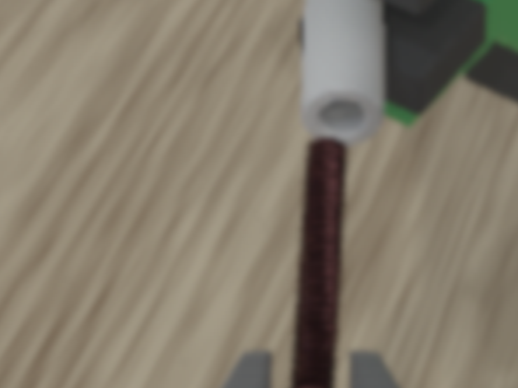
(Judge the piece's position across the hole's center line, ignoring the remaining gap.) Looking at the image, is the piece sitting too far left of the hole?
Yes
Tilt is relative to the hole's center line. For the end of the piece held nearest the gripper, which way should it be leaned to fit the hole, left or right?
right
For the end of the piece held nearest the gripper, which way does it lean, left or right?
left
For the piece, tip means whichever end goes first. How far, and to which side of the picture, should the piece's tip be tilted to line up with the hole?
1.9° to the left
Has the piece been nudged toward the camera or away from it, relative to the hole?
Toward it
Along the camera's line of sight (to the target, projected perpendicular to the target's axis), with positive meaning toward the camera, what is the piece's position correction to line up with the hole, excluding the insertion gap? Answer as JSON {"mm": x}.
{"mm": -4}
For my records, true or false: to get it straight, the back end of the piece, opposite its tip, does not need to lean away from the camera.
True
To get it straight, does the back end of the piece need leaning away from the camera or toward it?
Toward the camera
